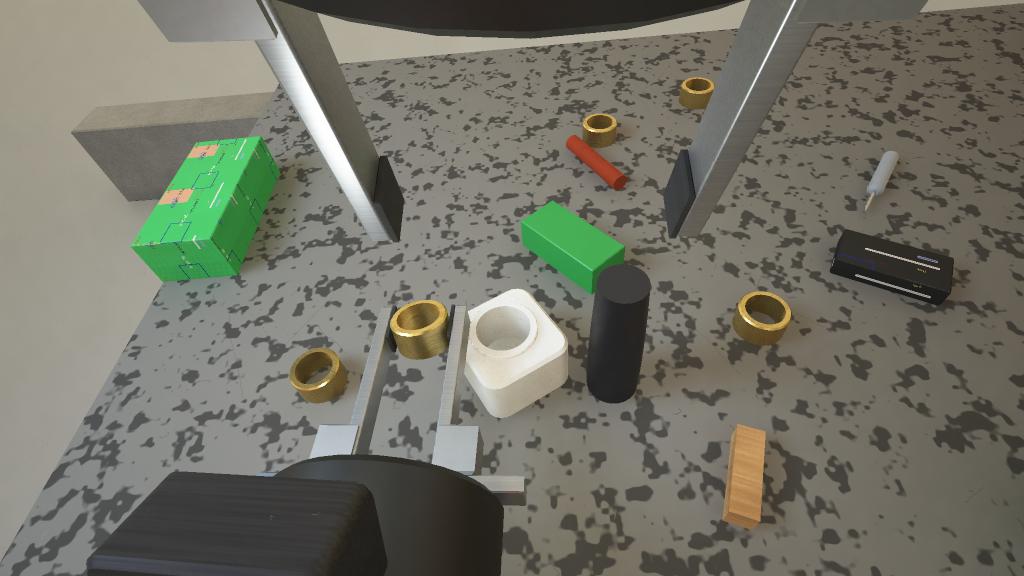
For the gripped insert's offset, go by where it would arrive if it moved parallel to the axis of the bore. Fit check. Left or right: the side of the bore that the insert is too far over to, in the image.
Left
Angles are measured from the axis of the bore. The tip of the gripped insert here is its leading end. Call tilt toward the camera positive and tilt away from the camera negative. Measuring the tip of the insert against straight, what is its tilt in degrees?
+15°
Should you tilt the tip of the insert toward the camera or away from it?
away
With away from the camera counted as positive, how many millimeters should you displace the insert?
2 mm
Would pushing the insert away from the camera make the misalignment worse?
No
